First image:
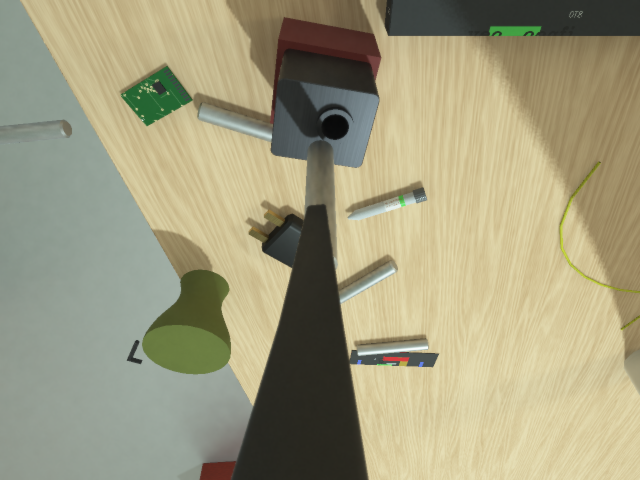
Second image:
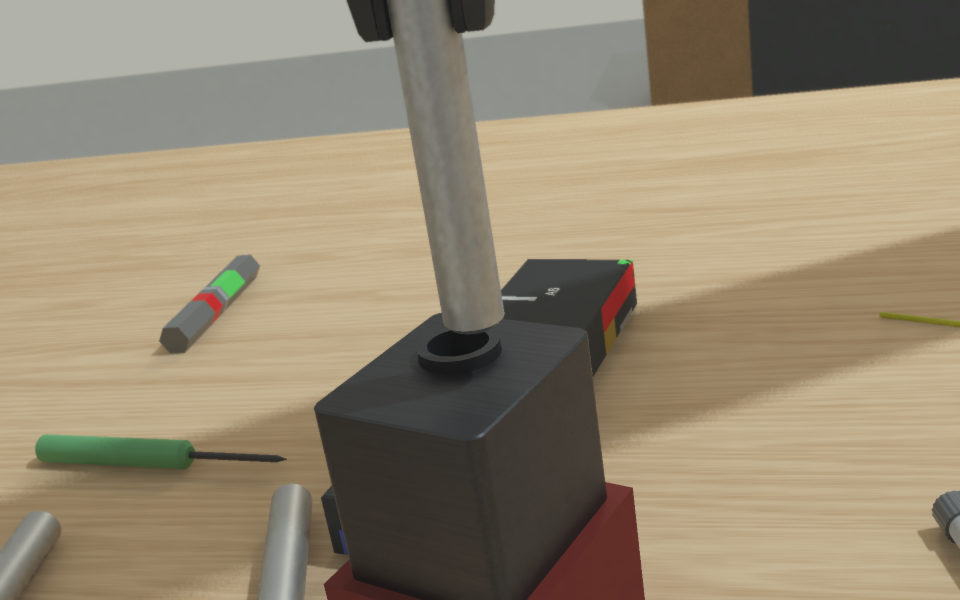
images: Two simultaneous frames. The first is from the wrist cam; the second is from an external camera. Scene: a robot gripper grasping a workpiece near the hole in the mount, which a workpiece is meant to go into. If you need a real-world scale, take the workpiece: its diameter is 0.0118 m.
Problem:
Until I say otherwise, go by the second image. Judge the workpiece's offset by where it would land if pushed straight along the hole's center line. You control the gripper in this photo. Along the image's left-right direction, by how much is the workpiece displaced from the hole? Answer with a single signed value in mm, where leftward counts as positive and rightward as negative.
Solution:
-4 mm

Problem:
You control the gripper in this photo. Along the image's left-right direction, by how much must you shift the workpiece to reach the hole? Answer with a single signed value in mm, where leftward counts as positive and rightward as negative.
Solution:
+4 mm

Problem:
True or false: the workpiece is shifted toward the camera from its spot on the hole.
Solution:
True

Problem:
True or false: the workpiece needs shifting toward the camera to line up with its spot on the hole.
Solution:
False
